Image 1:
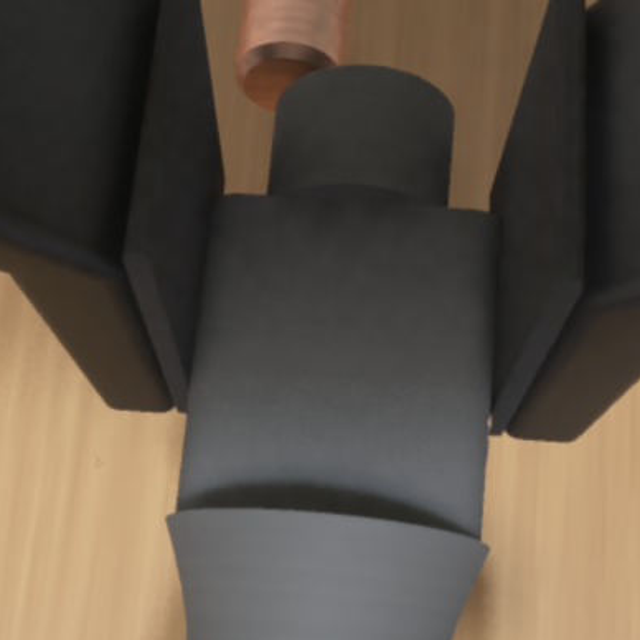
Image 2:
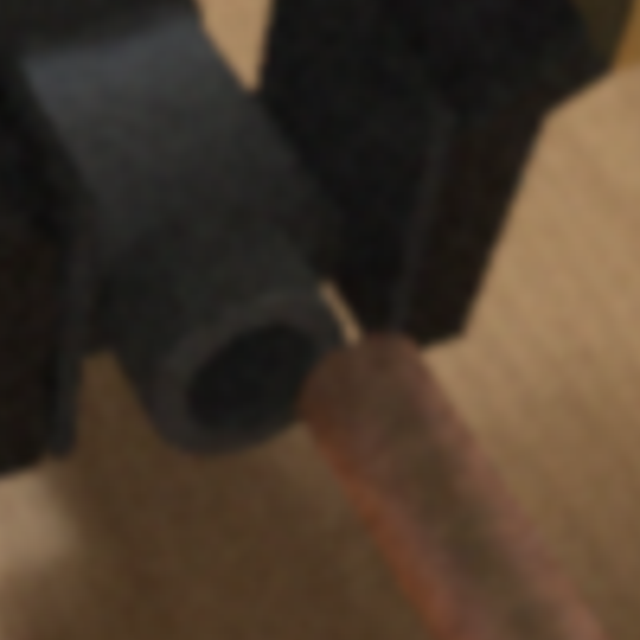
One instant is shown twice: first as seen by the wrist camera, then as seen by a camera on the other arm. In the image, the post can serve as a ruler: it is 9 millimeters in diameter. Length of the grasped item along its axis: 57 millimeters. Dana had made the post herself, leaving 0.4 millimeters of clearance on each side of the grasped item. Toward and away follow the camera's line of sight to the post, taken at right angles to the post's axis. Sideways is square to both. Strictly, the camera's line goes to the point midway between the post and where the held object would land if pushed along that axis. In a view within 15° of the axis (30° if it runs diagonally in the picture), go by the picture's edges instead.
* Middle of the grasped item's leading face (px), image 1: (364, 115)
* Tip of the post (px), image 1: (287, 87)
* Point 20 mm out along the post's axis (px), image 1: (263, 314)
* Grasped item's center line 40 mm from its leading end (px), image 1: (318, 609)
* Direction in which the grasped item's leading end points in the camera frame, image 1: [0.10, -0.98, 0.16]
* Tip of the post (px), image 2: (353, 374)
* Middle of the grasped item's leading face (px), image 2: (251, 379)
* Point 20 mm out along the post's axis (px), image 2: (227, 174)
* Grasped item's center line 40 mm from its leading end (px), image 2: (35, 32)
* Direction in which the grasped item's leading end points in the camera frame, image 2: [0.40, 0.58, -0.71]
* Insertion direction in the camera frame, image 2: [0.41, 0.63, -0.66]
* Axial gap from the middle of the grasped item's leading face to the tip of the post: 2.1 mm
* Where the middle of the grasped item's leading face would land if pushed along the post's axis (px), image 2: (265, 402)
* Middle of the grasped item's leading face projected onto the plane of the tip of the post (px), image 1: (366, 92)
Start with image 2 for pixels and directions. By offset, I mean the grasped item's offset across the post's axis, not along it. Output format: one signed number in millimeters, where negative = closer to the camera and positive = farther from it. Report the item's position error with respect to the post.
-2.7
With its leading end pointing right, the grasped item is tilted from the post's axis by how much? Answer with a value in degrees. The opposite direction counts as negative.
1
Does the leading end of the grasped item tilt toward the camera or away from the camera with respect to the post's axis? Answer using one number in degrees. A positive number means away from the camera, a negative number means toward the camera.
-4
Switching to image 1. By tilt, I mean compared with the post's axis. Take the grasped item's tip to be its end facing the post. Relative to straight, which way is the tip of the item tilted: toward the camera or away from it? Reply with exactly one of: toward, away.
toward
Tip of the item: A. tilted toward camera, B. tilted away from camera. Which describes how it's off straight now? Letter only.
A
